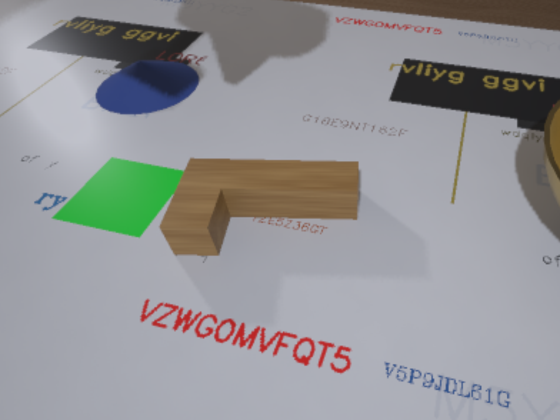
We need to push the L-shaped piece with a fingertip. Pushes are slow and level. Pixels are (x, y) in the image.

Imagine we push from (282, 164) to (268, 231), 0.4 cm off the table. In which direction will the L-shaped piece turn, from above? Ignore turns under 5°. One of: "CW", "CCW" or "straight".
CW
